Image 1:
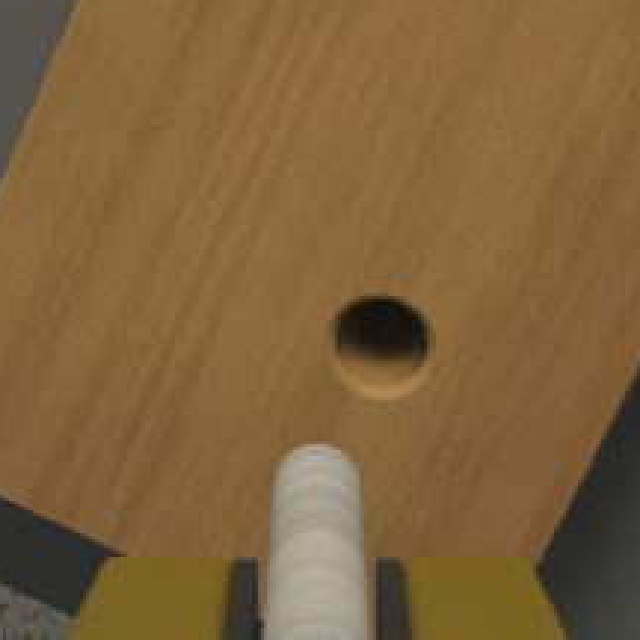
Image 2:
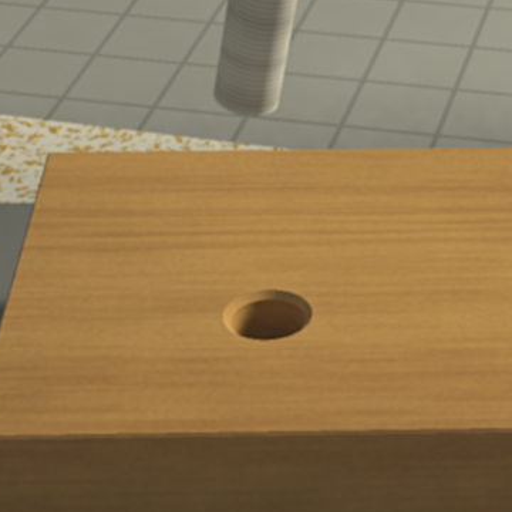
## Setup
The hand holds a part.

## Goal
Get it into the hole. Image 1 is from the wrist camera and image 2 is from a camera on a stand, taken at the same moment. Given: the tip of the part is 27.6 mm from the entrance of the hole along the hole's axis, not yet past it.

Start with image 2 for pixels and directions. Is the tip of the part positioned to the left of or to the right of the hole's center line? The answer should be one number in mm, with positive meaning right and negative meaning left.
-0.8

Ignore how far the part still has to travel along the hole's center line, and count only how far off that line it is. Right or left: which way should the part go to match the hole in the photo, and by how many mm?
Right, 0.8 mm

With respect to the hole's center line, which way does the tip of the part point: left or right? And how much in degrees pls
12 deg left

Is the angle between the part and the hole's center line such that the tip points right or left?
left

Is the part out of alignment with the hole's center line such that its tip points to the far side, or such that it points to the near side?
far side

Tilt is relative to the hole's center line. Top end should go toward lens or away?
away

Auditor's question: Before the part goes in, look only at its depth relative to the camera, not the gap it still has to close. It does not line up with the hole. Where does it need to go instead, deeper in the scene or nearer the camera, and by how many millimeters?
Nearer the camera, 2.7 mm

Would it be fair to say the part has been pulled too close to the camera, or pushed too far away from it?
pushed

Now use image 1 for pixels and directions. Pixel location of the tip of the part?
(317, 489)

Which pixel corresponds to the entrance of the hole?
(380, 347)

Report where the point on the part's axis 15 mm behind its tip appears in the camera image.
(317, 556)

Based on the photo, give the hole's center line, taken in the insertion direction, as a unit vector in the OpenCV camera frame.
[0.12, -0.17, 0.98]

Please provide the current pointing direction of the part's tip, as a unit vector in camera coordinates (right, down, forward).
[0.00, 0.00, 1.00]

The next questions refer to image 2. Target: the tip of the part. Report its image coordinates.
(245, 98)

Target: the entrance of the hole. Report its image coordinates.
(267, 314)

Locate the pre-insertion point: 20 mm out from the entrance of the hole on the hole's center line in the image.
(257, 169)

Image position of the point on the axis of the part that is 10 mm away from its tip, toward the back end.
(259, 19)

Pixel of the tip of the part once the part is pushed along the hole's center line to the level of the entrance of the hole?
(260, 302)

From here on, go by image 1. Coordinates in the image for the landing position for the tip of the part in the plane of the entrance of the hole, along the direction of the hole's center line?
(351, 344)

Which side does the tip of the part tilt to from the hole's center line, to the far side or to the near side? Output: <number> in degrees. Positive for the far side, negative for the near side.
11

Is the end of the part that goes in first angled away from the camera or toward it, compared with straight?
away
